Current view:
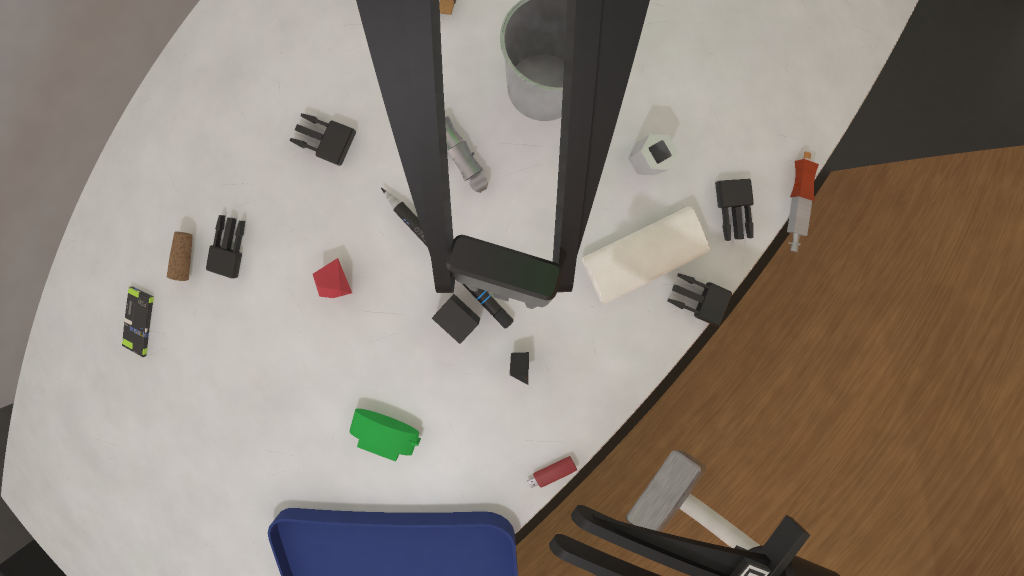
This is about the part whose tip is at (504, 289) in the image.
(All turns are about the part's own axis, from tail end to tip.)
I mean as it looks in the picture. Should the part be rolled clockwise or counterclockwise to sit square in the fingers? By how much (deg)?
Counterclockwise, 17.6°
